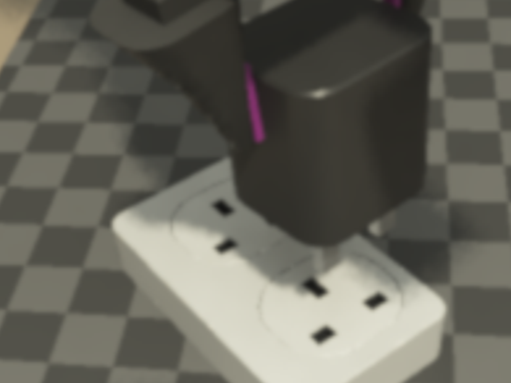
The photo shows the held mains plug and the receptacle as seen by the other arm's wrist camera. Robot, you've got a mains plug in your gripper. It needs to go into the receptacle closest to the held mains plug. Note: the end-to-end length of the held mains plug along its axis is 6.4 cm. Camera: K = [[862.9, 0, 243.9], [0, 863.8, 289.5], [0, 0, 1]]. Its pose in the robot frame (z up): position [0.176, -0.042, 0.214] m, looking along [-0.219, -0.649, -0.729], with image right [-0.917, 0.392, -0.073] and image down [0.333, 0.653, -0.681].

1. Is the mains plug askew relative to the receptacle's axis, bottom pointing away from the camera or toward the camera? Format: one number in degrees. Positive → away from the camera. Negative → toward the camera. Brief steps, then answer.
If it were straight, the mains plug would be seen about 47° from end-on
It's seen about 49° from end-on
Its back end leans 49 - 47 = 2° away from the camera, so its bottom points toward the camera
So: -2

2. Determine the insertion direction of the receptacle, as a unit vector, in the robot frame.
[0.00, 0.00, -1.00]

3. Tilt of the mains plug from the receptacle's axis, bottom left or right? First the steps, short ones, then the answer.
Bottom at (332, 233)
50 mm back along its center line: (324, 84)
If it were straight, that would be at (332, 89)
The difference has a component of 8.4 px left
At about 3.96 px/mm, that's 8.4 / 3.96 = 2.1 mm
Its back end leans asin(2.1 / 50) = 2° that way, so its bottom points right
So: Right

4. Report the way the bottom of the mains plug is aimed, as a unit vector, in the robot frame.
[-0.02, 0.06, -1.00]

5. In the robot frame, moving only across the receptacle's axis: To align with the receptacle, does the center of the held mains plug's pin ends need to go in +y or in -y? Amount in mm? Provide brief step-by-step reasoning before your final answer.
Move right ≈ -0.6 mm, along [-0.89, 0.45, 0.00]
Move away from the camera ≈ 2.5 mm, along [-0.45, -0.89, 0.00]
y: -0.6 × 0.45 + 2.5 × -0.89 = -2.5 mm
So: -y, 2.5 mm

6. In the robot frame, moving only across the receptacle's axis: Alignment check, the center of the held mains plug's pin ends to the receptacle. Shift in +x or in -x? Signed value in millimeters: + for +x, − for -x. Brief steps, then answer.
Move right ≈ -0.6 mm, along [-0.89, 0.45, 0.00]
Move away from the camera ≈ 2.5 mm, along [-0.45, -0.89, 0.00]
x: -0.6 × -0.89 + 2.5 × -0.45 = -0.6 mm
So: -0.6

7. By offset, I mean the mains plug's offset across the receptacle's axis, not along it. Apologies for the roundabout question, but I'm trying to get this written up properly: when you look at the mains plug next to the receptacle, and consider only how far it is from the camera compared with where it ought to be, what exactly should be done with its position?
Move it farther from the camera

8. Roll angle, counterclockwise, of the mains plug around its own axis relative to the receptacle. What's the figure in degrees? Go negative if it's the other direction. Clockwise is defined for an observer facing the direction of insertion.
+3

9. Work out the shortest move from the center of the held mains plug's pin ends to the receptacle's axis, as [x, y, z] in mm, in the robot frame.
[-0.6, -2.5, 0.0]

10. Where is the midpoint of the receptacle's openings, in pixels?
(330, 300)

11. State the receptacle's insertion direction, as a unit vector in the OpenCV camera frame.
[0.07, 0.68, 0.73]

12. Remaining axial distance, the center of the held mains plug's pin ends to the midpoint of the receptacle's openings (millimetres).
32.3 mm

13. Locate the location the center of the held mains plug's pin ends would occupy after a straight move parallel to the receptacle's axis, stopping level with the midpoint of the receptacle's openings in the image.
(332, 306)
